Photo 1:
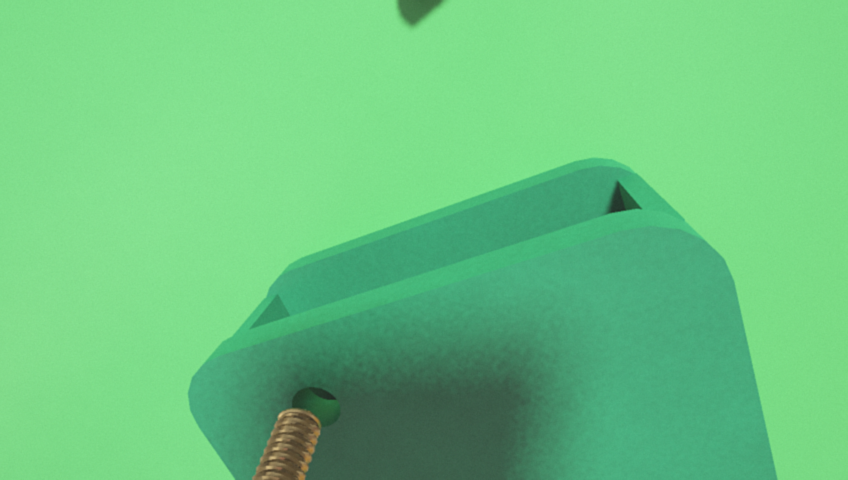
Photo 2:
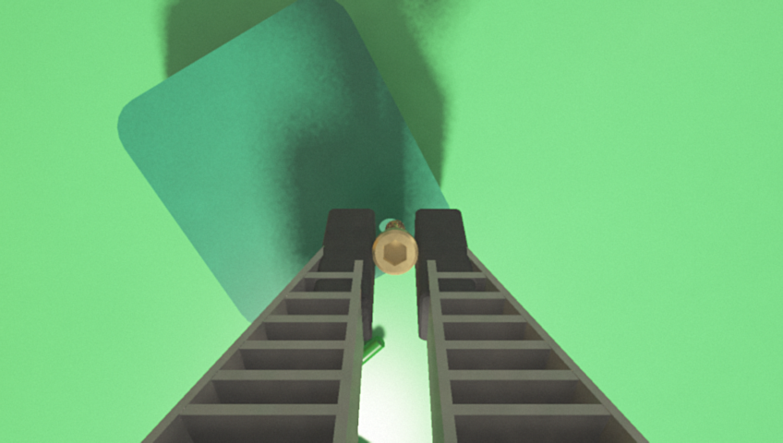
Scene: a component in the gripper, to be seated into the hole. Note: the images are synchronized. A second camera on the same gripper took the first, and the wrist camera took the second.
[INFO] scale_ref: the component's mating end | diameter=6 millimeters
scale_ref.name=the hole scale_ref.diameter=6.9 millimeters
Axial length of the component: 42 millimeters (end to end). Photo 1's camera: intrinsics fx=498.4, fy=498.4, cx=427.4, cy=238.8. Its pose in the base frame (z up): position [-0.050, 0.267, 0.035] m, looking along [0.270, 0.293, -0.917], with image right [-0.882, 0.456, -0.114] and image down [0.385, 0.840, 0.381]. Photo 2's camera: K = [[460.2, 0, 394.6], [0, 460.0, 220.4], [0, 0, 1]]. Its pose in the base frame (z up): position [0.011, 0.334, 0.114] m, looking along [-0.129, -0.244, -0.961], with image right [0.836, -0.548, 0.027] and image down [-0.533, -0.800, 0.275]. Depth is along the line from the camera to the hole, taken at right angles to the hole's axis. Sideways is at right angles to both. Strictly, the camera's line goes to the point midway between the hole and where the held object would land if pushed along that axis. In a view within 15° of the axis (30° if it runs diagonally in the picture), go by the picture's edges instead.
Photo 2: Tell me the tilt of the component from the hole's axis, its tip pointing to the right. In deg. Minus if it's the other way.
1
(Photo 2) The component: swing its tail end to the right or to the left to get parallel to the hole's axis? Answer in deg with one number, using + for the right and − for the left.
1
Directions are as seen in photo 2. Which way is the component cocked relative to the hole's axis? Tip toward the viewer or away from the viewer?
Away
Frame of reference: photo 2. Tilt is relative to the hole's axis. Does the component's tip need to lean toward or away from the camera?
It needs to lean toward the camera.
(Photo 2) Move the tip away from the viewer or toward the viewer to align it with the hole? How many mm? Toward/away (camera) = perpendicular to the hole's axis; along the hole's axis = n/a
0.6 mm away
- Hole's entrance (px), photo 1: (316, 407)
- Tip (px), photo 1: (300, 420)
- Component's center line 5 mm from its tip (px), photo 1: (288, 454)
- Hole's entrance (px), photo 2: (390, 229)
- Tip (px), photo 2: (395, 229)
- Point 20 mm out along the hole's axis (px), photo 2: (391, 252)
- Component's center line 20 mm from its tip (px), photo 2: (395, 238)
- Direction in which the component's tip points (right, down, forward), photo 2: [0.00, -0.09, 1.00]
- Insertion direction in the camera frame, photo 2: [-0.03, -0.28, 0.96]
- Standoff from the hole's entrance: 2.2 mm
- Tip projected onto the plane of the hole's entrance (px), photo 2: (394, 227)
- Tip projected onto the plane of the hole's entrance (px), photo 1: (306, 409)
